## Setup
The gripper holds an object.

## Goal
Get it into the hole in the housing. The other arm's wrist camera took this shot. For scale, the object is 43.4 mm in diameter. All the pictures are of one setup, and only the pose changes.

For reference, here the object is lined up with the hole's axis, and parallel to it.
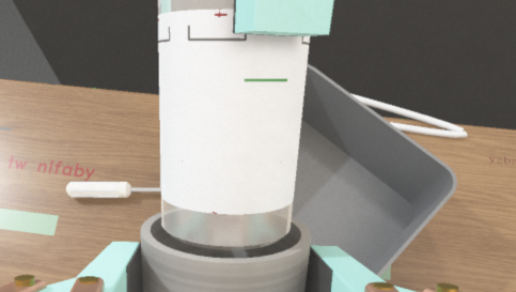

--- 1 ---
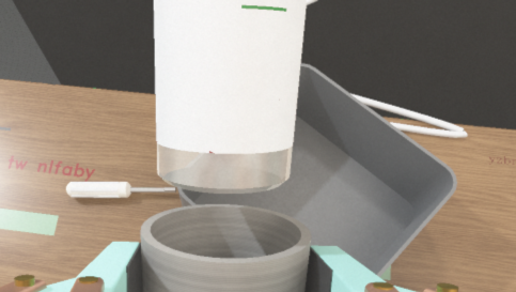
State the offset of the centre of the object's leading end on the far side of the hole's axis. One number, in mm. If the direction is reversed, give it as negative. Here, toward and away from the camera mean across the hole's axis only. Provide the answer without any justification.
+2.3
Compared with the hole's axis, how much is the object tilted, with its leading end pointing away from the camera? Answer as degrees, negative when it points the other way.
0
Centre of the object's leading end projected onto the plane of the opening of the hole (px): (220, 226)
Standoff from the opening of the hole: 17.0 mm

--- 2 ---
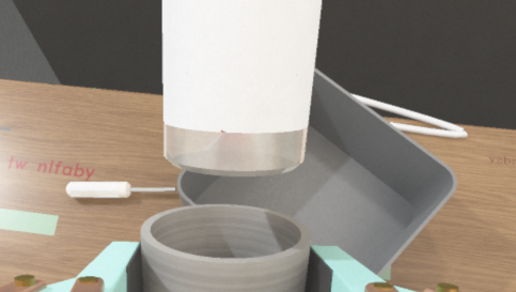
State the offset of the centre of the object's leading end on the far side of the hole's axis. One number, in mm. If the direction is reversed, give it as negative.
-3.2
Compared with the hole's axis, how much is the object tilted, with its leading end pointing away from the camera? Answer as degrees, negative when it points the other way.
0
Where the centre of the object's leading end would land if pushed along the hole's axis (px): (229, 231)
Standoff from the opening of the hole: 23.6 mm

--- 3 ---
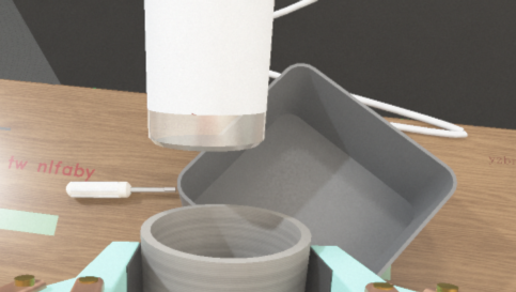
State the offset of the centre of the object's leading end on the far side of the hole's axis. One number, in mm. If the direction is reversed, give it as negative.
+27.5
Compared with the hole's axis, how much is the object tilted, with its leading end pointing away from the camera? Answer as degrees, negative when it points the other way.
0
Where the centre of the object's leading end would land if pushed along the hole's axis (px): (204, 204)
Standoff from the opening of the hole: 24.6 mm

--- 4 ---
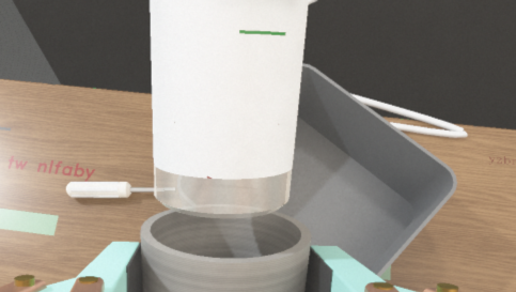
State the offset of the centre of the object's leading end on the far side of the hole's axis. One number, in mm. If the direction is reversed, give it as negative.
-2.9
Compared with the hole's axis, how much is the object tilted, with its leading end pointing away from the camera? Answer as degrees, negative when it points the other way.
0
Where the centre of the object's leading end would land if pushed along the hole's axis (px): (219, 231)
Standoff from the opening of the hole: 11.0 mm

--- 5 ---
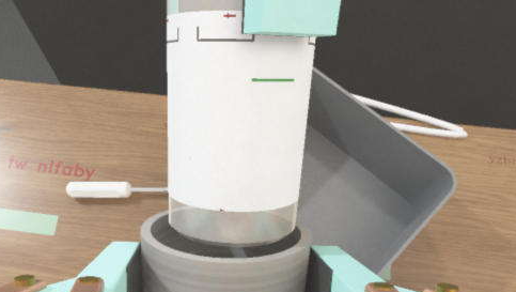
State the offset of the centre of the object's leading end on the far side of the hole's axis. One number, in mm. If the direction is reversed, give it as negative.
+2.8
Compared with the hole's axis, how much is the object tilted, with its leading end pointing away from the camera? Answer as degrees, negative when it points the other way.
0
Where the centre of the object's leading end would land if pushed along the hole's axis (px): (231, 226)
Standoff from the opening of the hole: 0.2 mm

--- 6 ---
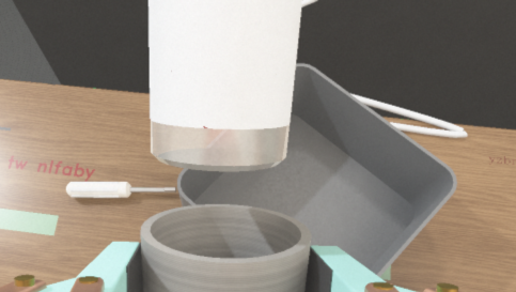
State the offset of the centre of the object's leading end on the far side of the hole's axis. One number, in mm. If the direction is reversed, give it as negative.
+1.3
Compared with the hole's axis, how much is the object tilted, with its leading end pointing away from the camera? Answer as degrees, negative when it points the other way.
0
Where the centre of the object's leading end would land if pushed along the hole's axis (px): (215, 226)
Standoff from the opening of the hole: 23.6 mm
